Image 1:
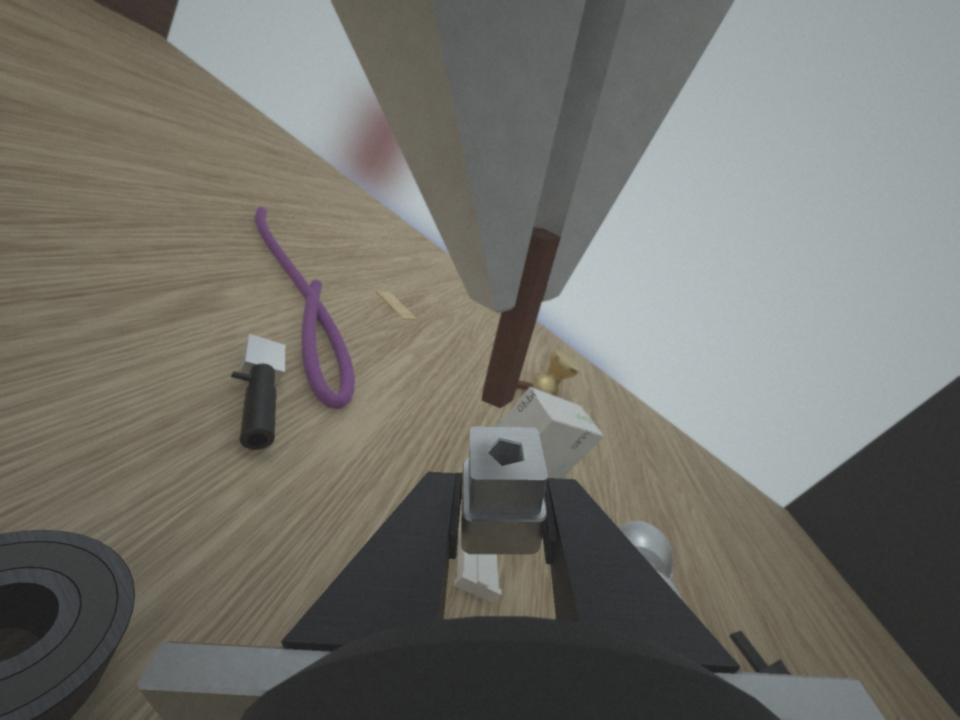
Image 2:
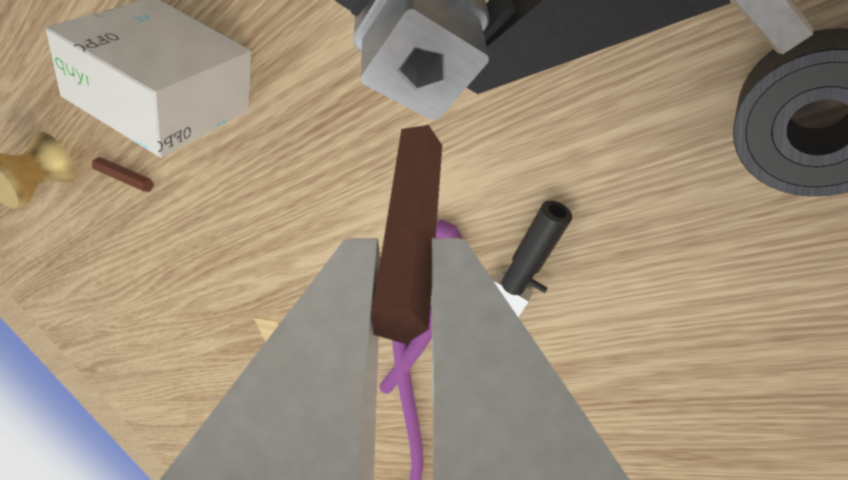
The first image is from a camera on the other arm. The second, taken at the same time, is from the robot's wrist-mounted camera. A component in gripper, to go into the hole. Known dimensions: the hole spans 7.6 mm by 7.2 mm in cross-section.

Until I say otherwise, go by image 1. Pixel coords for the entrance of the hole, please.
[506, 451]

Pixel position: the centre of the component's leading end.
[495, 397]

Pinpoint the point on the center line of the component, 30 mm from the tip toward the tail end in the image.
[530, 265]

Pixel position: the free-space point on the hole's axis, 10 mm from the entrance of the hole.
[510, 416]

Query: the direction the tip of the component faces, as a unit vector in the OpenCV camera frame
[-0.18, 0.82, 0.54]

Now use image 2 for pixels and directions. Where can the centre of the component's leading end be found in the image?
[419, 142]

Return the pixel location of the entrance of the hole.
[423, 69]

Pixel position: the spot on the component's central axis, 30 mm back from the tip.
[401, 287]

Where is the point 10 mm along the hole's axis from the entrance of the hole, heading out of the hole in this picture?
[426, 108]

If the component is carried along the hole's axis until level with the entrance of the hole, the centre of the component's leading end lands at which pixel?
[416, 102]

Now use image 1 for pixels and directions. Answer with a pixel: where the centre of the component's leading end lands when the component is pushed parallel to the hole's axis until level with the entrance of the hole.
[492, 431]

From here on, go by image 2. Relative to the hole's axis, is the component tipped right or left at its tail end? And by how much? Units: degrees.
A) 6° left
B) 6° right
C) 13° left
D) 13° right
A

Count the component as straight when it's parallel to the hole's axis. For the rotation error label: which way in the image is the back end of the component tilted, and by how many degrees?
Left, 6°

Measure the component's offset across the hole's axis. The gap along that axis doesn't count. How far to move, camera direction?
6.4 mm toward the camera.

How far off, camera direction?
6.4 mm too far from the camera.

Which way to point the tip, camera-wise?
Toward the camera.

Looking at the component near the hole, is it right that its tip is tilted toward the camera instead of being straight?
No
